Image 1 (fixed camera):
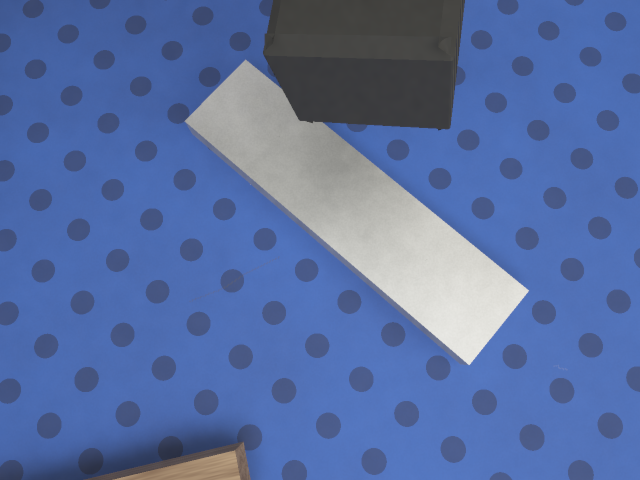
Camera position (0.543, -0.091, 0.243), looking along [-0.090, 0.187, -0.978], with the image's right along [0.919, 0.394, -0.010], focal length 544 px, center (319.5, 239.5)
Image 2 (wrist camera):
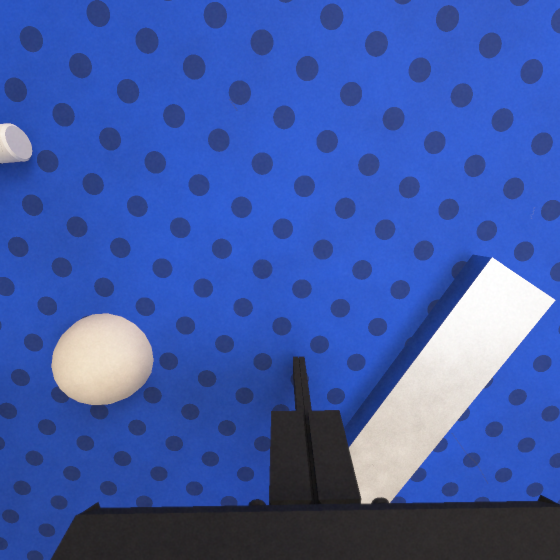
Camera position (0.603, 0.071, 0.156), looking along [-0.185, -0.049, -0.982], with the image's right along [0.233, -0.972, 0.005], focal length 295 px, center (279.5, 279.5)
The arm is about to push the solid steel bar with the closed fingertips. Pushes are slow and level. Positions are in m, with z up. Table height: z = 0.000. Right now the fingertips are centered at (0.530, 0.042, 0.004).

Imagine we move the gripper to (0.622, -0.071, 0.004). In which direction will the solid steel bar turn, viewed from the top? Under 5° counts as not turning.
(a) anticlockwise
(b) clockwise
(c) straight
b
